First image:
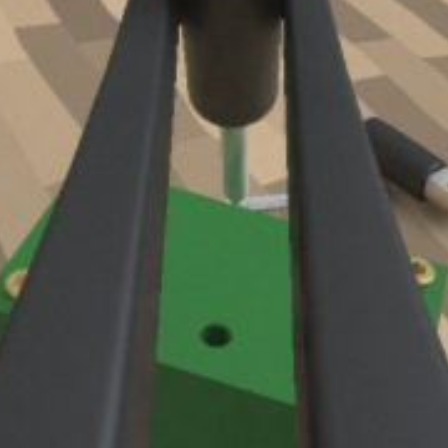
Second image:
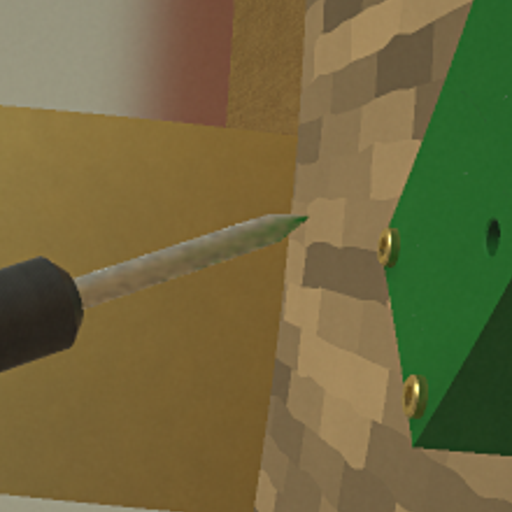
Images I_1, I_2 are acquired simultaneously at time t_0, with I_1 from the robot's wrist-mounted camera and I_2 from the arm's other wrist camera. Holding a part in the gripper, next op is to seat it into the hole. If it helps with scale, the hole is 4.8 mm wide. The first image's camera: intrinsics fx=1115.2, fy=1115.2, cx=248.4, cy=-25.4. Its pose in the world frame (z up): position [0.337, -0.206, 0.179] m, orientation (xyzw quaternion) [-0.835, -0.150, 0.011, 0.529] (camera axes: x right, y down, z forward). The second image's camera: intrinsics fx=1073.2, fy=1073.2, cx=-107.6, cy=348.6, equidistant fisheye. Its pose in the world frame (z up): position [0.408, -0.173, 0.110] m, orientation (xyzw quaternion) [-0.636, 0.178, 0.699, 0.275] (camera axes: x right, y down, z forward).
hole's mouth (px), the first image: (215, 334)
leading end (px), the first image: (235, 204)
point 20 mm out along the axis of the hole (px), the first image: (231, 235)
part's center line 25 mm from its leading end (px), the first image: (234, 130)
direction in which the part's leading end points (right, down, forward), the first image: [0.00, 0.55, 0.83]
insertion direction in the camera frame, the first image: [-0.14, 0.89, 0.44]
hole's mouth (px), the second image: (491, 238)
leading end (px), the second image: (307, 216)
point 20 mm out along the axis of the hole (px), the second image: (352, 219)
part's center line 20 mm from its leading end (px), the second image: (178, 260)
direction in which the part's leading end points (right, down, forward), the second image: [0.93, -0.31, 0.21]
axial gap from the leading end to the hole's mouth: 26 mm
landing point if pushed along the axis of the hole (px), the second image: (491, 241)
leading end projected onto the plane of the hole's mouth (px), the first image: (213, 336)
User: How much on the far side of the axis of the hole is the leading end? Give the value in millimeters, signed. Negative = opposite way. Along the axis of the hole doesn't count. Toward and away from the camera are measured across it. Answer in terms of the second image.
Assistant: 0
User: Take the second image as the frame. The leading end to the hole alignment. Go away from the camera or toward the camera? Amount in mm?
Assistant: 0 mm
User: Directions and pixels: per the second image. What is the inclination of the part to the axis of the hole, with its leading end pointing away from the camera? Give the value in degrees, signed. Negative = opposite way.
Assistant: 24
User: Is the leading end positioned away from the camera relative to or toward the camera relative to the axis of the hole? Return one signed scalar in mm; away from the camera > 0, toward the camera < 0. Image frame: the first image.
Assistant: 0
